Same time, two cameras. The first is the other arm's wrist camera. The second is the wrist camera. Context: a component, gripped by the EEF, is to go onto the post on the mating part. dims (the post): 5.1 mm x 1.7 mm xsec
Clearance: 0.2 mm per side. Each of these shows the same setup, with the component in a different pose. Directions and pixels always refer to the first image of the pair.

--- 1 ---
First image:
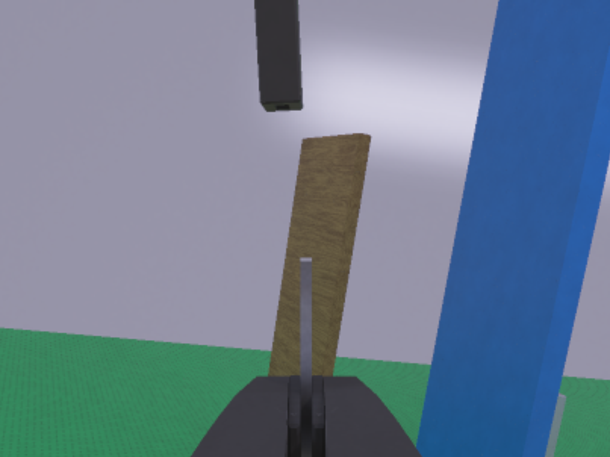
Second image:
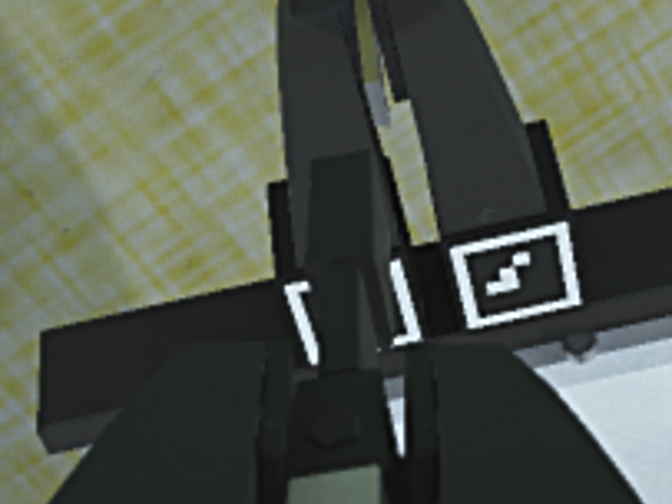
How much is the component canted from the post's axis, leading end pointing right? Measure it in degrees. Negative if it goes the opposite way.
+3
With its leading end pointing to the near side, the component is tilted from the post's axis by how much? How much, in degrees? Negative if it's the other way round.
+2
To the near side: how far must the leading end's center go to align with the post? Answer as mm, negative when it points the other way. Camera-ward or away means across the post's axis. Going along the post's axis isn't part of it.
+2
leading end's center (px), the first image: [282, 107]
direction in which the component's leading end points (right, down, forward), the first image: [0.05, 0.98, 0.18]
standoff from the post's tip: 22 mm

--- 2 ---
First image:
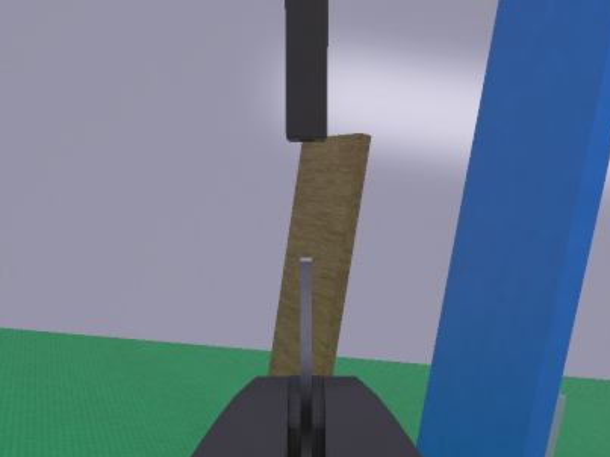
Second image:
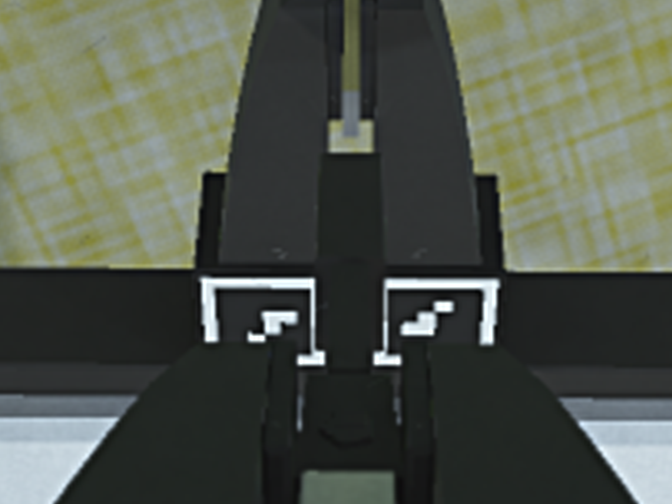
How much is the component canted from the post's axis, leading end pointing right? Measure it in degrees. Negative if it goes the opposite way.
0
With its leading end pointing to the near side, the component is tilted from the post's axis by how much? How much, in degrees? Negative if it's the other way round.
0
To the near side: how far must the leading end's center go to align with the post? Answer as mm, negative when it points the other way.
0
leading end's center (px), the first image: [306, 140]
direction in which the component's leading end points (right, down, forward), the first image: [0.00, 0.98, 0.21]
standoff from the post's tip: 17 mm

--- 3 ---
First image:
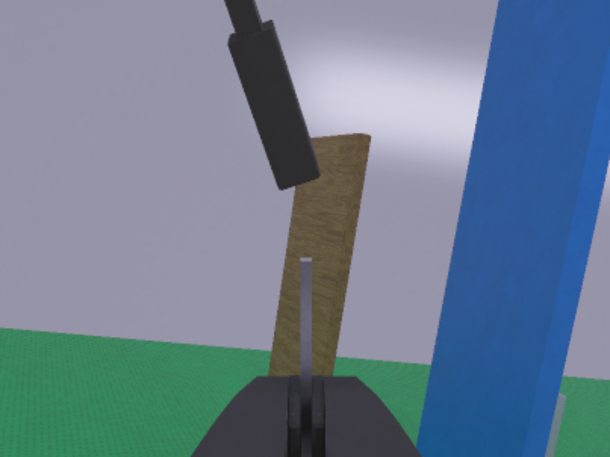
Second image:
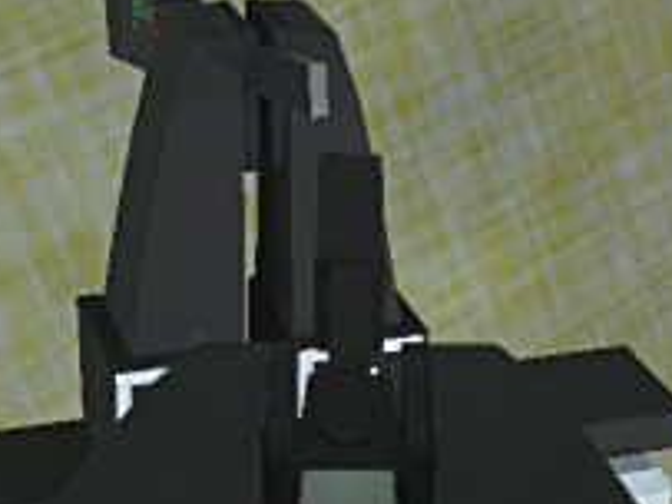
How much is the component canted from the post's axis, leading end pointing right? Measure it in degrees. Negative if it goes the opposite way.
+18
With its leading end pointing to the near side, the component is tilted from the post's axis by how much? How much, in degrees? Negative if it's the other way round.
-18
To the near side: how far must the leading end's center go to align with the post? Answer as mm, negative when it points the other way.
-8
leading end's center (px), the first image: [298, 175]
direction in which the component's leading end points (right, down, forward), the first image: [0.31, 0.82, 0.48]
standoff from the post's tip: 12 mm

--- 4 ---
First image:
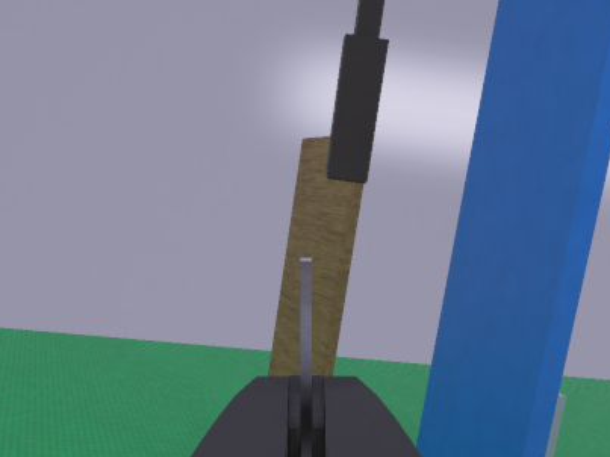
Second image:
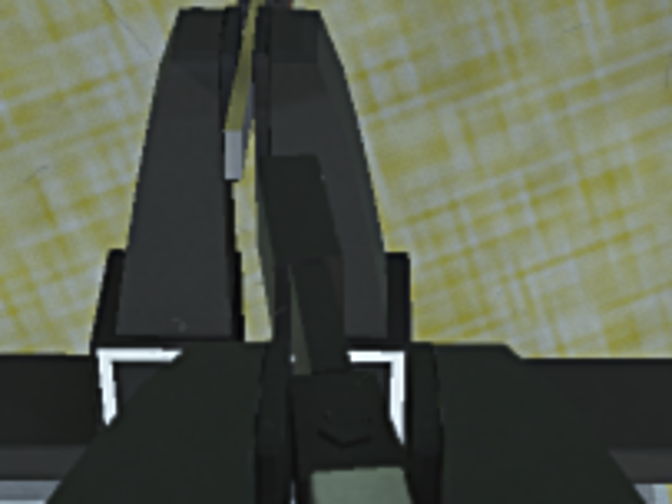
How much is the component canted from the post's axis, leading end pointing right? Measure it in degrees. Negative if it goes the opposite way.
-8
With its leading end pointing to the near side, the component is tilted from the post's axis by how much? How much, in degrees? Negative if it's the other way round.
-6
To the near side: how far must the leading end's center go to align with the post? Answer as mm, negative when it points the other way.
0
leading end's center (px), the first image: [345, 178]
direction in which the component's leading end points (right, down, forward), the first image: [-0.13, 0.94, 0.32]
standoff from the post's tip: 12 mm

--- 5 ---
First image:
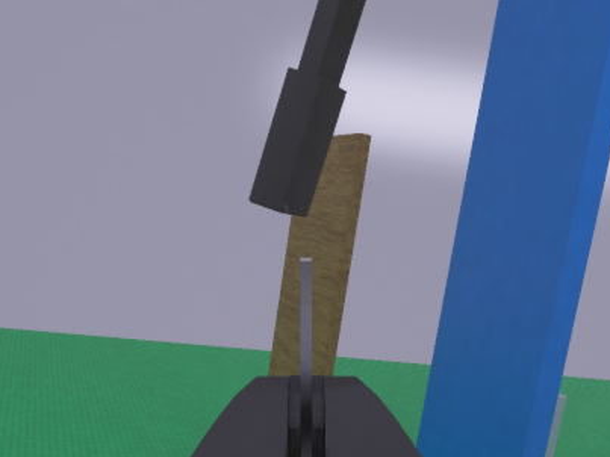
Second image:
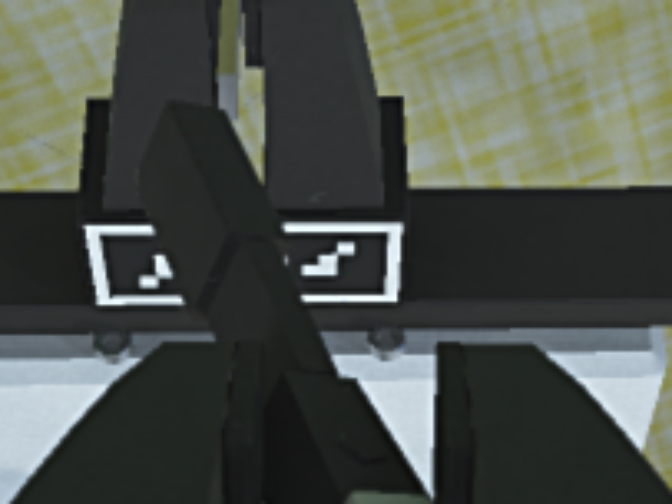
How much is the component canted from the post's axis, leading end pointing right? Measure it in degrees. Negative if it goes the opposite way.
-18
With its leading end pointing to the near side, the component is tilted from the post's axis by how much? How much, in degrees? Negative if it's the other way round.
-2
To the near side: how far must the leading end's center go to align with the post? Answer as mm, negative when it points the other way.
0
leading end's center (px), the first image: [278, 209]
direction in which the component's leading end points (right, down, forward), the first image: [-0.31, 0.93, 0.22]
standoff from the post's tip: 7 mm

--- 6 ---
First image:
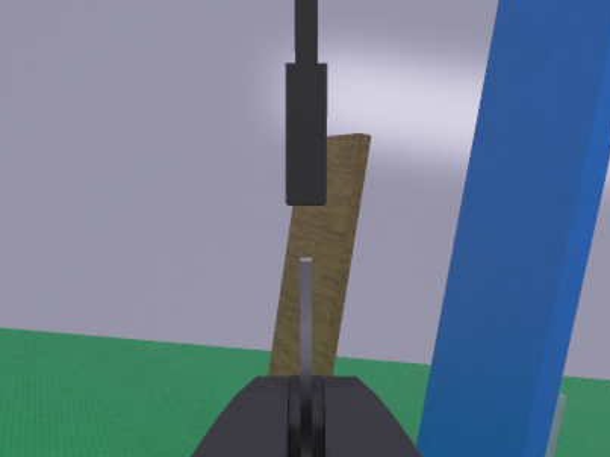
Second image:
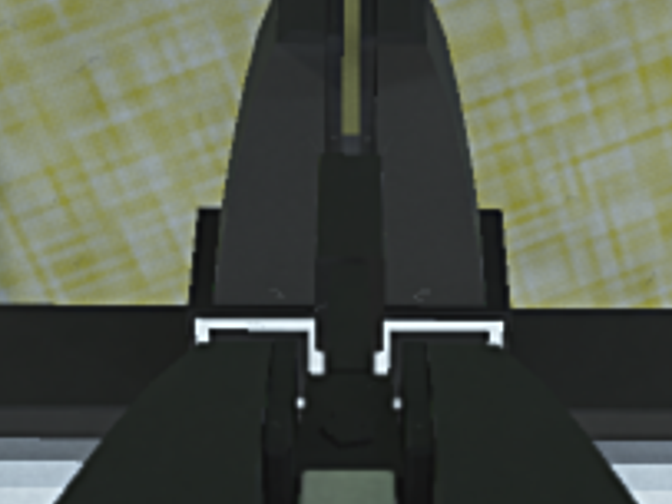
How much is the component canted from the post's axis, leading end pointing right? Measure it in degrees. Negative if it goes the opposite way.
0
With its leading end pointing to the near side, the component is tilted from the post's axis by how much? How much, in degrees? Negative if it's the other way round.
0
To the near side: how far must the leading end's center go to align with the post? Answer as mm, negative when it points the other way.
0
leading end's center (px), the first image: [306, 204]
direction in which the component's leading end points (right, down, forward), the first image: [0.00, 0.98, 0.21]
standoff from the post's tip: 8 mm
